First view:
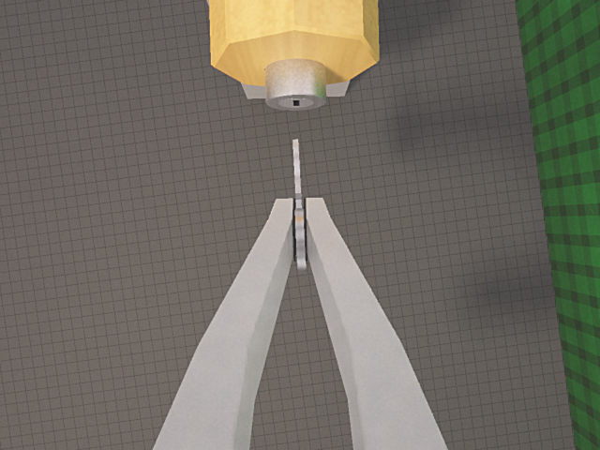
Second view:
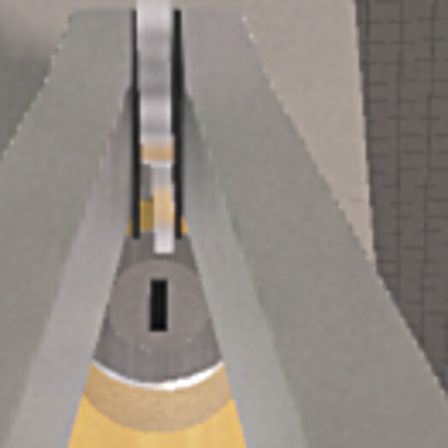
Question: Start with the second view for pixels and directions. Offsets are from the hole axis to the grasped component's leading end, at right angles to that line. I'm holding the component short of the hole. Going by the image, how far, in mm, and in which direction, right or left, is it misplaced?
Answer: 0.7 mm, right

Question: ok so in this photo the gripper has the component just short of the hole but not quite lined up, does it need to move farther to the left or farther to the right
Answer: farther to the left

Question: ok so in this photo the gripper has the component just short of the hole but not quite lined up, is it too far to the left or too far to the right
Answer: too far to the right
